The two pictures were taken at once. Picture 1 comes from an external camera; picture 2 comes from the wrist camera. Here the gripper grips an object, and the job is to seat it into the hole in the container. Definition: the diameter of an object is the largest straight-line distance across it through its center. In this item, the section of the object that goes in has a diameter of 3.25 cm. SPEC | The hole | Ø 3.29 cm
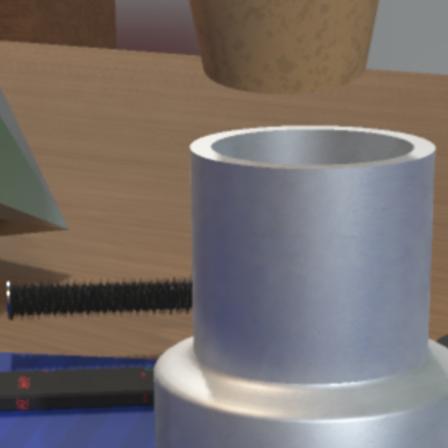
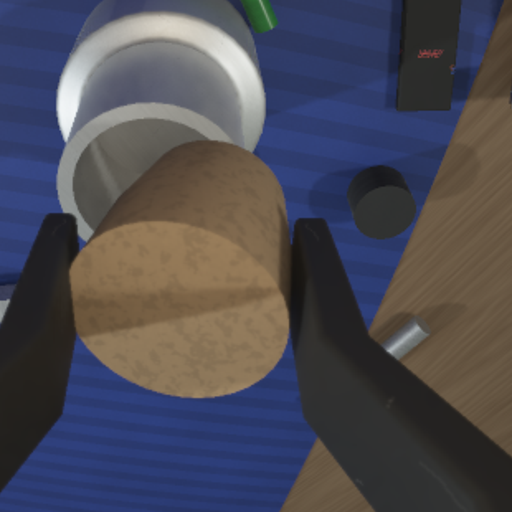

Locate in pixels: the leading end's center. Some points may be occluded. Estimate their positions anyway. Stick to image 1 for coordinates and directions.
(284, 66)

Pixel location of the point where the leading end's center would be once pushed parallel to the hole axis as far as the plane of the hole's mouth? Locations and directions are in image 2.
(212, 174)

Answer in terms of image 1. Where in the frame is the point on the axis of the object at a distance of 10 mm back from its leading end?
(284, 7)

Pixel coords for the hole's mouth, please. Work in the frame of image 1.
(312, 145)

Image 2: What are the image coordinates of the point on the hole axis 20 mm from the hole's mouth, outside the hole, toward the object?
(146, 249)

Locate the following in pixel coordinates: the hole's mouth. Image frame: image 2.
(152, 190)

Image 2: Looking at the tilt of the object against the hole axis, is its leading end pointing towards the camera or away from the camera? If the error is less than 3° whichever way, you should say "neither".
neither

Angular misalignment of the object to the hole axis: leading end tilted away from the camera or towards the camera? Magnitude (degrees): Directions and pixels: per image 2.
away, 1°

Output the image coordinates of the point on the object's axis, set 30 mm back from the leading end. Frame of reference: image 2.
(178, 306)

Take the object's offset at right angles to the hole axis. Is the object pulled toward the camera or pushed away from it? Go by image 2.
pulled

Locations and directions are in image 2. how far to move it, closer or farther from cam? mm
farther, 4.3 mm

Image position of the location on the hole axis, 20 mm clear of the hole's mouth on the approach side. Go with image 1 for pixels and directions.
(313, 18)

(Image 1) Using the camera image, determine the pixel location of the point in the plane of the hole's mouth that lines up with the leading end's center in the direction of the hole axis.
(284, 133)

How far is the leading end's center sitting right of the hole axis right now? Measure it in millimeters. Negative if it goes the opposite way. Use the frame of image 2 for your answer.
12.0

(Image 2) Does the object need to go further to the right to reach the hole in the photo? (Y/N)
N

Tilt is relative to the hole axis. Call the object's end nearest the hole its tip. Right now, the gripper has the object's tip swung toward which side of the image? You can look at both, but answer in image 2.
Right

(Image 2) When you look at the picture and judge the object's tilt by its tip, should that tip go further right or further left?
The tip should go further left.

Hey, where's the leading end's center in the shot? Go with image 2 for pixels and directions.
(213, 204)
